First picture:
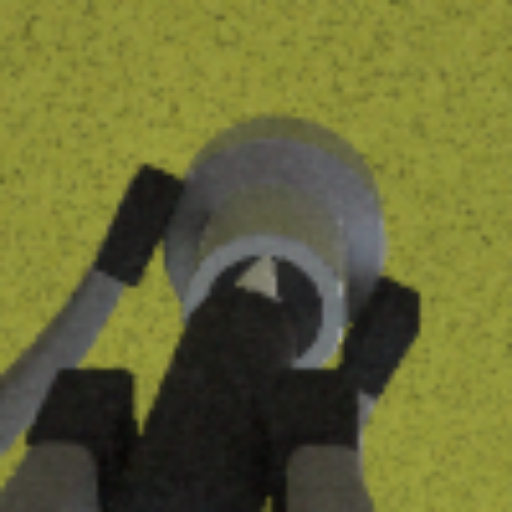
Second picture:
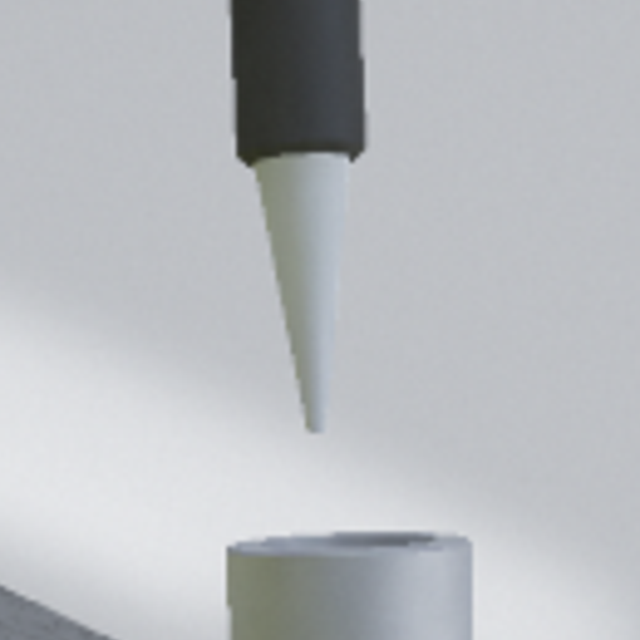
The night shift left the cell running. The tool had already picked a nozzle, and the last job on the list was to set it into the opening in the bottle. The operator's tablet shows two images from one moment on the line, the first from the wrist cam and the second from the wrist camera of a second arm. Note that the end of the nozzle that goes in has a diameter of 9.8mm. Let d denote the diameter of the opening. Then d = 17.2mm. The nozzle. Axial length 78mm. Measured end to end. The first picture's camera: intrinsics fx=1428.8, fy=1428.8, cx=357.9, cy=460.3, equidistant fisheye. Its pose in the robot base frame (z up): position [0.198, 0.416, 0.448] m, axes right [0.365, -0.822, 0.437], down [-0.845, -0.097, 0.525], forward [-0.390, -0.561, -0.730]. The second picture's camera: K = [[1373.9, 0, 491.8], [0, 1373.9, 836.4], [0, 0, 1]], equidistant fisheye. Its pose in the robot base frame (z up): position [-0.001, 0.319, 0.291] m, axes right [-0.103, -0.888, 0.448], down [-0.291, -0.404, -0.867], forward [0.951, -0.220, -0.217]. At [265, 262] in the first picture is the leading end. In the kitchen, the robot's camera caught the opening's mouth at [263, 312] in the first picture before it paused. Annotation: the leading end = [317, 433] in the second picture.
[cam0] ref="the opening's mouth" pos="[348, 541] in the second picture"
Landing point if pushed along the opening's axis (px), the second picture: [319, 533]
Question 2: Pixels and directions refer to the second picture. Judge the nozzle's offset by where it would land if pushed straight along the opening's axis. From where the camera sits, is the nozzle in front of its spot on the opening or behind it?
behind
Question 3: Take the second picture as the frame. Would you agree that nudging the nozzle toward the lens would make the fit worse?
No
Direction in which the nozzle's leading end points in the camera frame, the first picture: [0.04, -0.44, 0.90]
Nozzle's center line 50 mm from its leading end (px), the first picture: [217, 415]
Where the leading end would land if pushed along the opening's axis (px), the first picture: [269, 240]
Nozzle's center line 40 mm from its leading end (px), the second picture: [297, 55]
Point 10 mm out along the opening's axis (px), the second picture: [346, 437]
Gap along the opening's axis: 10.5 mm
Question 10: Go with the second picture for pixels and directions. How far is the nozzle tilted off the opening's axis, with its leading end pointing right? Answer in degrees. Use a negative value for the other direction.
2
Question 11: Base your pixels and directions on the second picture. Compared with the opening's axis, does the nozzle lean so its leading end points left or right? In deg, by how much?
Right, 2 degrees
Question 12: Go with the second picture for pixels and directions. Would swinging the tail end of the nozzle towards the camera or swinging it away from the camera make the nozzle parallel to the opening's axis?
Away
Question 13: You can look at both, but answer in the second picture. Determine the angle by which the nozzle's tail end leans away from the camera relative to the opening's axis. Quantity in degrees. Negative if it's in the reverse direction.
-2
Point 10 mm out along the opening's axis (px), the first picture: [260, 336]
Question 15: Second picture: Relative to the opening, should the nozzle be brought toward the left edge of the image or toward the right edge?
It should be brought toward the right edge.
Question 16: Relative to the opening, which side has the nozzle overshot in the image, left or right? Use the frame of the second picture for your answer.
Left
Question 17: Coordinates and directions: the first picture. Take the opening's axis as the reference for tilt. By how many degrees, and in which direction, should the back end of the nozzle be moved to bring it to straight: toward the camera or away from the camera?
2°, toward the camera
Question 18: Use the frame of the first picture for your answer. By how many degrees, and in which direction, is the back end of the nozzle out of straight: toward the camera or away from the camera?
2°, away from the camera
